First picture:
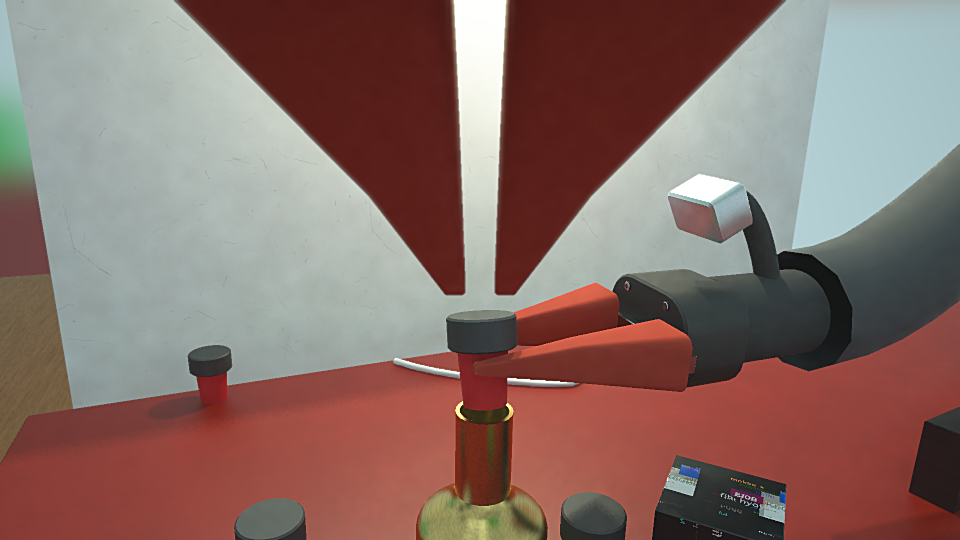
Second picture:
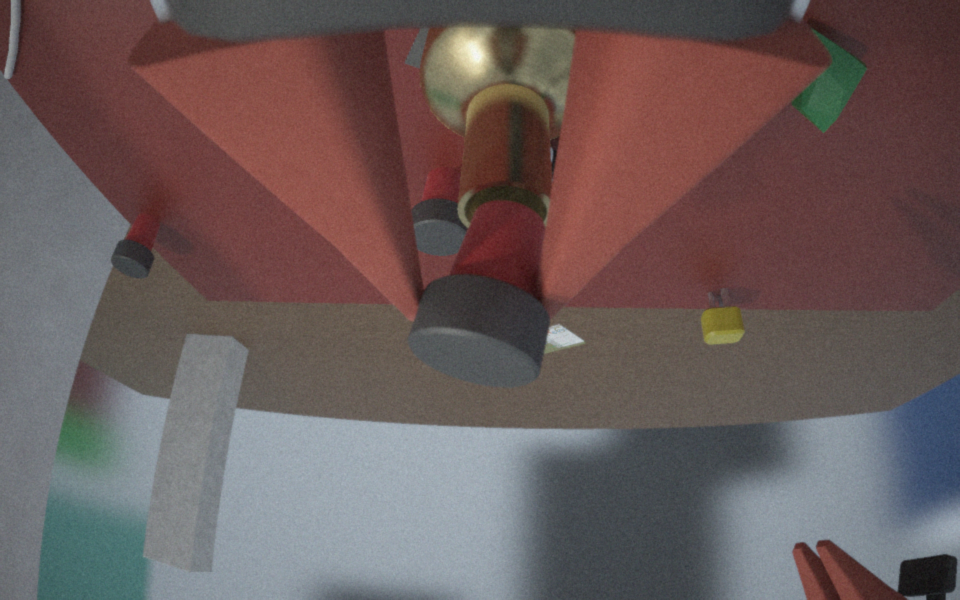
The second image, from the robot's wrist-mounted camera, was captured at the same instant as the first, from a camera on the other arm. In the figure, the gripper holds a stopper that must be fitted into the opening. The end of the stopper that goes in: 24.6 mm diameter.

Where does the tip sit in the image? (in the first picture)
(485, 403)
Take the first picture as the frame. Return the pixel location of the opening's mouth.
(484, 410)
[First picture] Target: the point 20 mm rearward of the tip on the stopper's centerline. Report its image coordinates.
(483, 363)
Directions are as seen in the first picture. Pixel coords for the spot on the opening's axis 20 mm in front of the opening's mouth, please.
(485, 373)
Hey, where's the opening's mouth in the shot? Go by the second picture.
(505, 212)
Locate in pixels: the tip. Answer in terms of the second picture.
(509, 224)
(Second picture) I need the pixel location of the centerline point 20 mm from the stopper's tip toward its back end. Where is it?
(494, 281)
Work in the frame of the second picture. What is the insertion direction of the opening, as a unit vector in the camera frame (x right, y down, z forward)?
[0.05, -0.89, 0.46]
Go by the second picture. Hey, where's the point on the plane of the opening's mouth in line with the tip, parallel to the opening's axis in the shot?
(509, 213)
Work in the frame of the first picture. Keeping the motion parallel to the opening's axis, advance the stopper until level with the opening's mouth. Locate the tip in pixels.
(484, 411)
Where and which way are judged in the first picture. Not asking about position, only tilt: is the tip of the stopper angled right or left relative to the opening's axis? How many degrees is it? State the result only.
Right, 3.8°
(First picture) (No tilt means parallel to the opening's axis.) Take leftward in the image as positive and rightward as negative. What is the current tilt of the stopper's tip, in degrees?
-3.8°
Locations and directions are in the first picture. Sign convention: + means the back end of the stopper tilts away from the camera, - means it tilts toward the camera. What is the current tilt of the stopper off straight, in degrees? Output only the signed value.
+10.5
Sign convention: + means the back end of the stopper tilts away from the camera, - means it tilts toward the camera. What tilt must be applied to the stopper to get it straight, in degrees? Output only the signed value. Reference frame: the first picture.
-10.5
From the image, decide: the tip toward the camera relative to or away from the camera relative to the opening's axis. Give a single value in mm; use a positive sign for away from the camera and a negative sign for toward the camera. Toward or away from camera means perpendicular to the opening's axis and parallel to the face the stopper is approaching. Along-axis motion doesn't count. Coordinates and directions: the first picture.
-1.2
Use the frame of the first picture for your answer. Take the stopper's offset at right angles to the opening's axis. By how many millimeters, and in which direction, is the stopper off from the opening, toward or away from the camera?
1.2 mm toward the camera
